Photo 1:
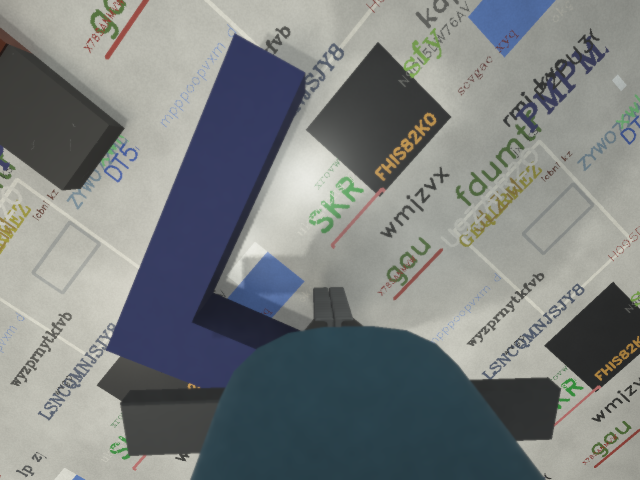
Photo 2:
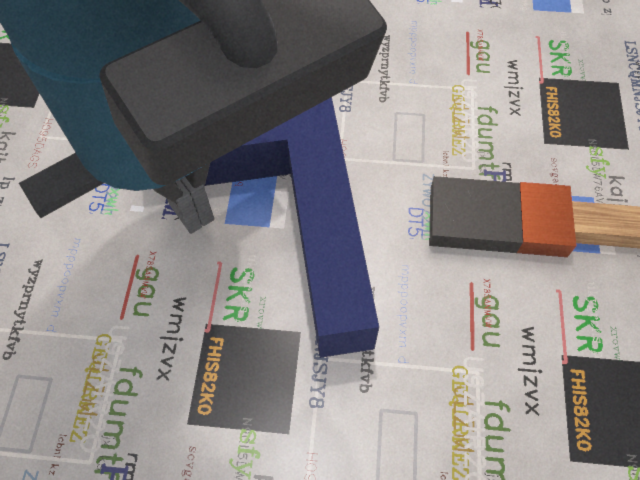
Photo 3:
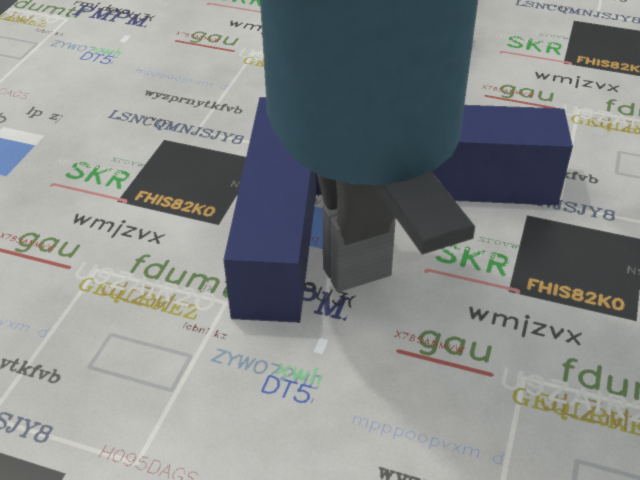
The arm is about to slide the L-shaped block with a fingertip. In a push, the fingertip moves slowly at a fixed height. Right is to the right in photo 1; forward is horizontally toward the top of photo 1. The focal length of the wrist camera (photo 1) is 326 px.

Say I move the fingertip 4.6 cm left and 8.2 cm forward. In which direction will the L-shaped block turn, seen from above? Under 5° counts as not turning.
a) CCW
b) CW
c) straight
a

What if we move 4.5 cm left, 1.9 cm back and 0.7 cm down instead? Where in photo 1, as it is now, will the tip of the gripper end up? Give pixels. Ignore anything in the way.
[240, 340]
